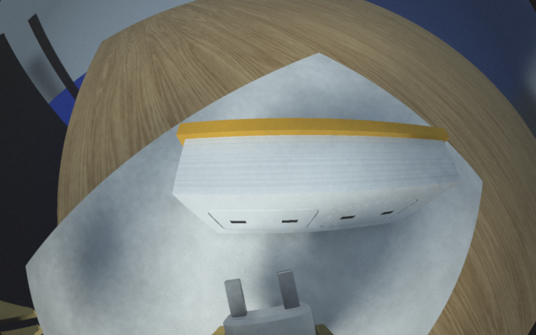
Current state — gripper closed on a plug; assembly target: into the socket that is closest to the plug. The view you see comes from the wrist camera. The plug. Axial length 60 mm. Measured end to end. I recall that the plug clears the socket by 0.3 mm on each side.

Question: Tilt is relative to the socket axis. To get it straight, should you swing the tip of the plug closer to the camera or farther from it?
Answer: farther

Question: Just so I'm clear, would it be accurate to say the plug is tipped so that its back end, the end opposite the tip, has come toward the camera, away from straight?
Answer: No

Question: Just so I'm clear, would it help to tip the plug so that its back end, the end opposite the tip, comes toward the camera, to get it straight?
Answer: Yes

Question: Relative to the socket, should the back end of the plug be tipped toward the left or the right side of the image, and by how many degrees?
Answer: Toward the left side, 11 degrees

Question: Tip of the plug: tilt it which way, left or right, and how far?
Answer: 11° to the right

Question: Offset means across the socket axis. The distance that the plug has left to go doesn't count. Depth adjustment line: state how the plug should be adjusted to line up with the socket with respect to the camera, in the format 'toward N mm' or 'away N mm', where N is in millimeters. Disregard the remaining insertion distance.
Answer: toward 3 mm

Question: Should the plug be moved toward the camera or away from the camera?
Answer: toward the camera

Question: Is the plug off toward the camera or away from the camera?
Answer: away from the camera

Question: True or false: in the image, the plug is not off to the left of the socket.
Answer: False

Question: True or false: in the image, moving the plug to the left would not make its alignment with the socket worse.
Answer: False
